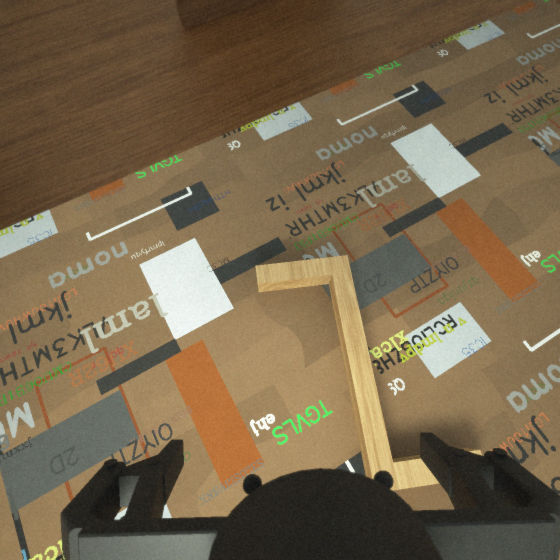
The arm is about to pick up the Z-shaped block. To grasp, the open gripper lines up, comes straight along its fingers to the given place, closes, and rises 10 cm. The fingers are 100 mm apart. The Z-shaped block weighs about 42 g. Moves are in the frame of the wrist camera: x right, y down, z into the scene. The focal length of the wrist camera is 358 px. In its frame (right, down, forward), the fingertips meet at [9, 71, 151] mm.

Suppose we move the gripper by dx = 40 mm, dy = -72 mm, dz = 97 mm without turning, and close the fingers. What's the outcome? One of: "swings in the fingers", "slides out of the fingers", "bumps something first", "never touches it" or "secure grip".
never touches it

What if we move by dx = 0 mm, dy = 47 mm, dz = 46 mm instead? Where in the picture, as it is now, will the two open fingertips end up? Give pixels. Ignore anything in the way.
[206, 497] and [387, 491]

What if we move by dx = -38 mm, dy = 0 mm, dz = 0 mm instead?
[92, 452] and [329, 445]

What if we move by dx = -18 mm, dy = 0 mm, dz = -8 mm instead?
[132, 461] and [382, 454]

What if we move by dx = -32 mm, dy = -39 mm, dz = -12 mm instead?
[92, 367] and [349, 360]
